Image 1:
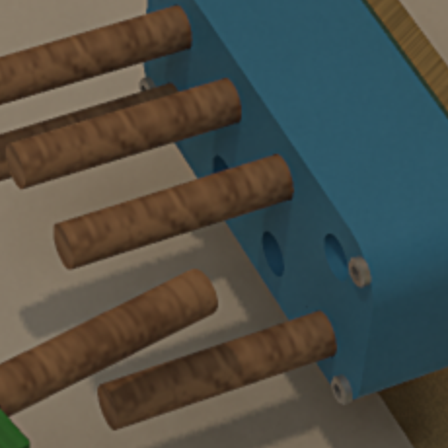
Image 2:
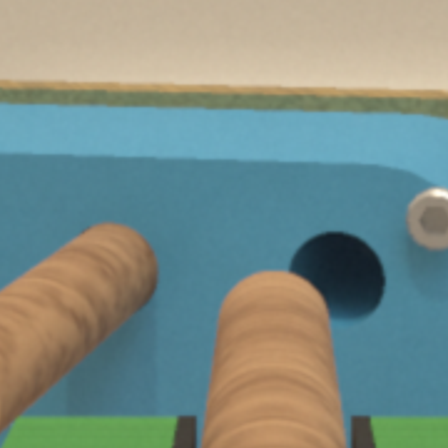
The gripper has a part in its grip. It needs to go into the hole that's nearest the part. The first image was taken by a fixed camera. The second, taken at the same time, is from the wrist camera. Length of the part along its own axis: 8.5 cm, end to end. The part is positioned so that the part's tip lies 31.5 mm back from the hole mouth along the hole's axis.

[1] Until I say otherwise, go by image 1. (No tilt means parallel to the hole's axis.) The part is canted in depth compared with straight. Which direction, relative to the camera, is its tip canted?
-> Away from the camera
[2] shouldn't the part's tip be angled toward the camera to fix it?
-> yes
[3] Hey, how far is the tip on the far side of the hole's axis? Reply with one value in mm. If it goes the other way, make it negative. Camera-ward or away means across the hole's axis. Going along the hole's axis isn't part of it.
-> -2
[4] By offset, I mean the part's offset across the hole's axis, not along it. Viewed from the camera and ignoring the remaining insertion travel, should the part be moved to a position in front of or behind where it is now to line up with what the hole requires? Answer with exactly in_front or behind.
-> behind
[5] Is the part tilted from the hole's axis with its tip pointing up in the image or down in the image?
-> up
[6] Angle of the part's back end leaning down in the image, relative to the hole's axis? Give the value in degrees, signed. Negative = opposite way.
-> 7.3
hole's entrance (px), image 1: (335, 257)
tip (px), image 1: (202, 291)
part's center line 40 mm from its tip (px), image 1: (46, 369)
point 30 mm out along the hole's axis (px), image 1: (208, 299)
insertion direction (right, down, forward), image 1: [0.90, -0.27, 0.36]
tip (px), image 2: (273, 325)
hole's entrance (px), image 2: (336, 279)
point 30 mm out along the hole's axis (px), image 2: (279, 352)
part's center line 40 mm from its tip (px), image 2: (273, 428)
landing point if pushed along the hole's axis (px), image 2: (334, 252)
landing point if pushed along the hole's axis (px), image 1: (336, 247)
